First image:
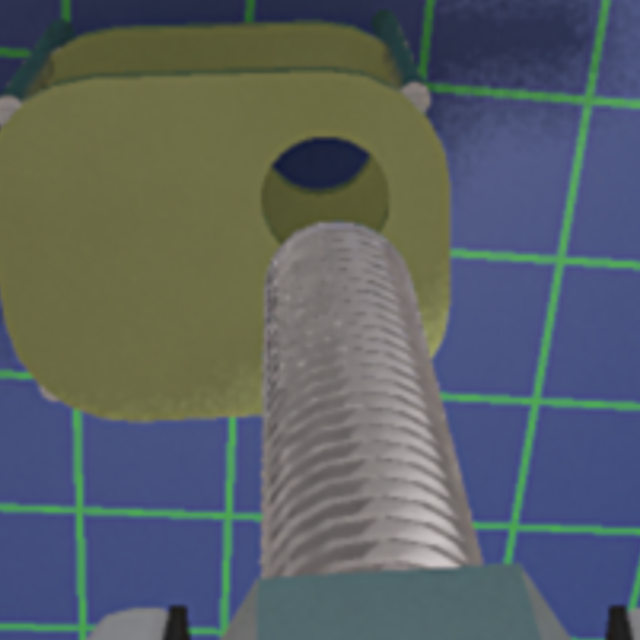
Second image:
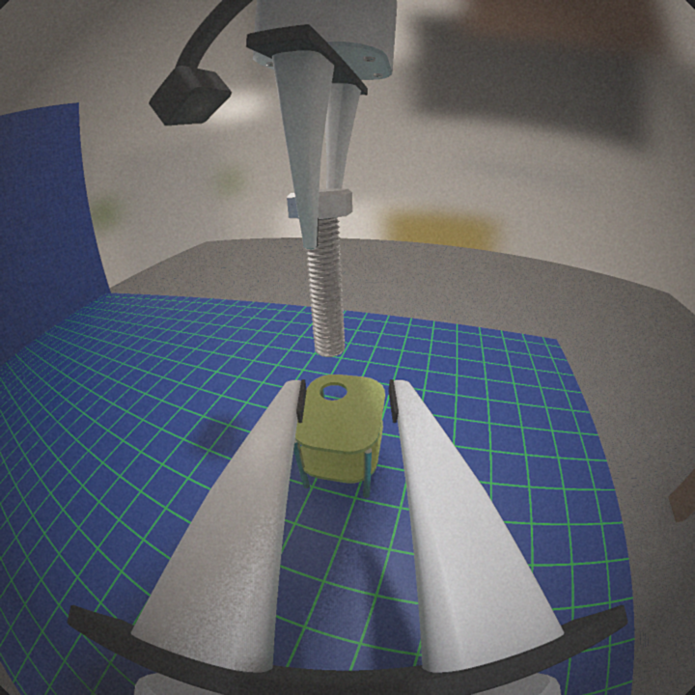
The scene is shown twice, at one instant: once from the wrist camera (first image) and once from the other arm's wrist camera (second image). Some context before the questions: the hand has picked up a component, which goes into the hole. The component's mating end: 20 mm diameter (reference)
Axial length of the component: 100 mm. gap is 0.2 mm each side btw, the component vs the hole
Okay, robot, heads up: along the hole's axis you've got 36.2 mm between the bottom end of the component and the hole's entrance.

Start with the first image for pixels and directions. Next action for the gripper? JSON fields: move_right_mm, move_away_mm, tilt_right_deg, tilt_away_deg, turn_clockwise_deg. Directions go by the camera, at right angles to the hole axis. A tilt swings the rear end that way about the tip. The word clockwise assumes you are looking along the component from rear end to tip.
{"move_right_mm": -0.1, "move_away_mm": 0.0, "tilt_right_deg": 0, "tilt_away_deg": 0, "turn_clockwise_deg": 0}
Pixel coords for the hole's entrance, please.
(325, 200)
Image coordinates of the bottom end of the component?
(337, 289)
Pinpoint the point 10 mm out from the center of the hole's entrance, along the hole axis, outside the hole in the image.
(328, 222)
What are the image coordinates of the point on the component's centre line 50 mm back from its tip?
(361, 484)
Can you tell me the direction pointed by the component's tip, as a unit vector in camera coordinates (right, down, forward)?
[-0.09, -0.51, 0.86]
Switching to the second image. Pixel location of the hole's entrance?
(333, 390)
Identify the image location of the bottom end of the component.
(330, 349)
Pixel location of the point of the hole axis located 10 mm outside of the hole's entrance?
(332, 380)
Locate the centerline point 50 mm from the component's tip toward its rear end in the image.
(325, 277)
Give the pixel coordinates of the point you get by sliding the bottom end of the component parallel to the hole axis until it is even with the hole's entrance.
(333, 390)
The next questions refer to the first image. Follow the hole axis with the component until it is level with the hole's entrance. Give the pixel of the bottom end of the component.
(326, 200)
